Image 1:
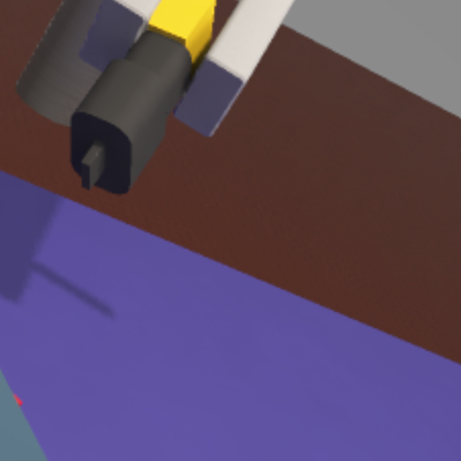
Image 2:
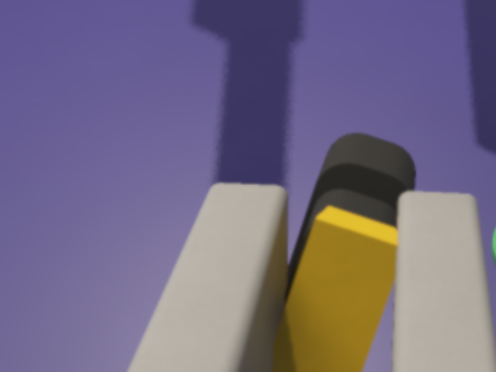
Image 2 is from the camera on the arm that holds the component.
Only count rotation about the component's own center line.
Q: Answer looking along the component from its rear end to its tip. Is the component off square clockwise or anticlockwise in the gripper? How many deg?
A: clockwise, 16°
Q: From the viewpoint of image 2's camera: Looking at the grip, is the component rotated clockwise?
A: yes
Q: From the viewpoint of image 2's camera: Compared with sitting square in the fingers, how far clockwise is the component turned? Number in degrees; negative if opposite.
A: 16
